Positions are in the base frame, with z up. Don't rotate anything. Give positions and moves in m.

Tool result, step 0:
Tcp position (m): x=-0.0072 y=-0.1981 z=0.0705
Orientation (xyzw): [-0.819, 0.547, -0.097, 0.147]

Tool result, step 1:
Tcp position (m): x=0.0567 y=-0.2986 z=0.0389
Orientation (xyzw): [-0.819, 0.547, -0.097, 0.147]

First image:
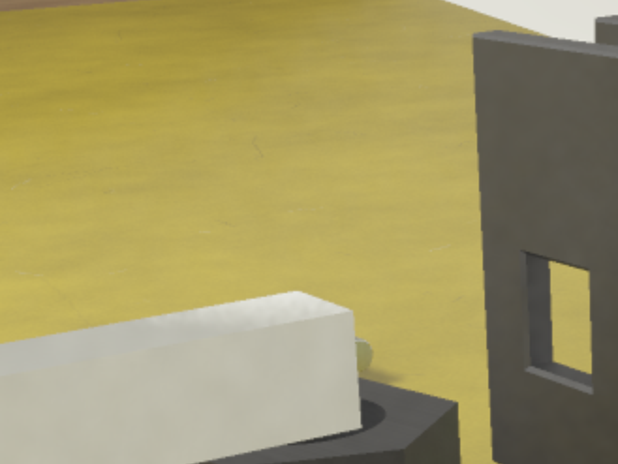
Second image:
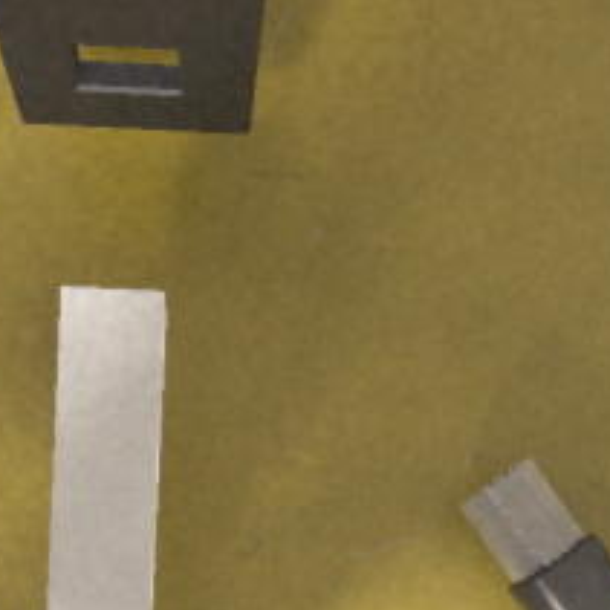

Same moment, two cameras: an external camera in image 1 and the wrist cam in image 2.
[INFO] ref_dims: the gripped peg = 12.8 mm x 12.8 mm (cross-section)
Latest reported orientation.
[-0.819, 0.547, -0.097, 0.147]
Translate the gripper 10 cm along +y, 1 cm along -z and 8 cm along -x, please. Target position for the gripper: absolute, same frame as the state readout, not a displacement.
x=-0.0233 y=-0.1986 z=0.0289
